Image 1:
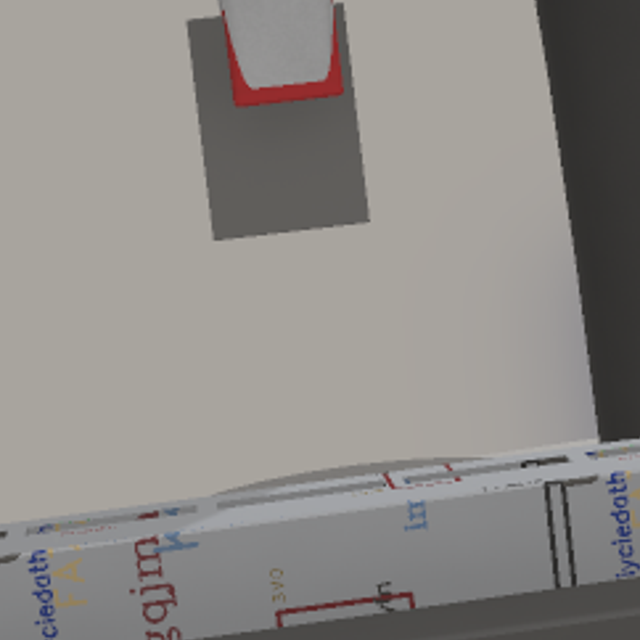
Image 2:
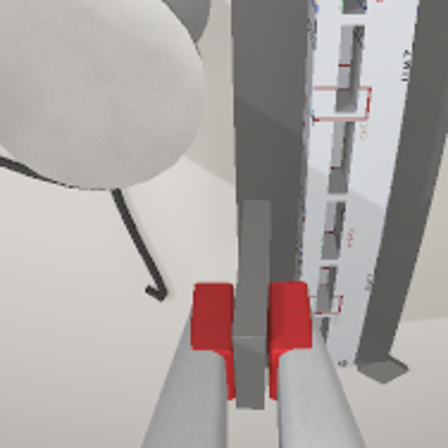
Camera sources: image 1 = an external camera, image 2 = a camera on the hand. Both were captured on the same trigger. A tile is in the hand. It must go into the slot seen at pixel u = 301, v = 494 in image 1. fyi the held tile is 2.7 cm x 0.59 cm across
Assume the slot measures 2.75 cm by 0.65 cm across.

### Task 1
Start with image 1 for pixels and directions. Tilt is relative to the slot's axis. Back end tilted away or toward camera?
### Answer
away

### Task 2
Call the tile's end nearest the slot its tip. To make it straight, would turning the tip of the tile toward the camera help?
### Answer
No

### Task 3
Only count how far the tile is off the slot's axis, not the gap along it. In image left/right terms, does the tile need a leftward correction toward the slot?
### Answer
Yes

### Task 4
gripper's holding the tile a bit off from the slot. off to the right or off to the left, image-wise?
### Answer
to the right

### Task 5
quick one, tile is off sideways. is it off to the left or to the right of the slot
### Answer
to the right

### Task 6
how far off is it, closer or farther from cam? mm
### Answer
farther, 27 mm

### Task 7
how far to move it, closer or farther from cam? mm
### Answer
closer, 27 mm

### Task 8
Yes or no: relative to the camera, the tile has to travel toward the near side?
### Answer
Yes
